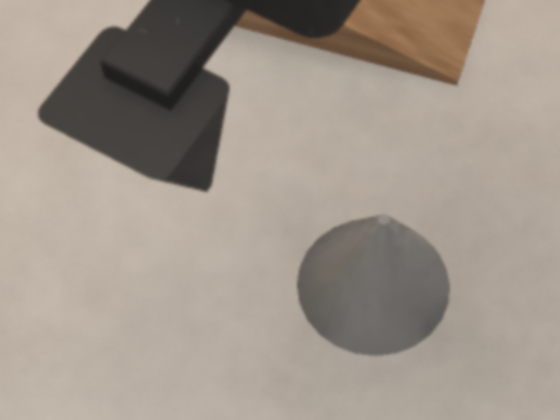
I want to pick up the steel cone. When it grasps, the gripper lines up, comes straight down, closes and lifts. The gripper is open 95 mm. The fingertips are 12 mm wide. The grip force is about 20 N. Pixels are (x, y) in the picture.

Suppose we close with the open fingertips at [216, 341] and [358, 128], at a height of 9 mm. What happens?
The fingers miss it, and close on air.
